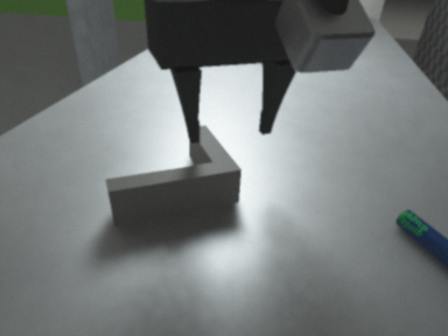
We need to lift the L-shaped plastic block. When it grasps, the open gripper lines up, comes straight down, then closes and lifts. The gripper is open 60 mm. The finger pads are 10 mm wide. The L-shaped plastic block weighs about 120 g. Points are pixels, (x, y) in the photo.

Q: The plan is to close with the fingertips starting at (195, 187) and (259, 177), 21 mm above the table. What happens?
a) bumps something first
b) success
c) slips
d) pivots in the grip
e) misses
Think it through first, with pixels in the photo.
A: Way in: a finger hits the L-shaped plastic block at (196, 177).
Answer: a
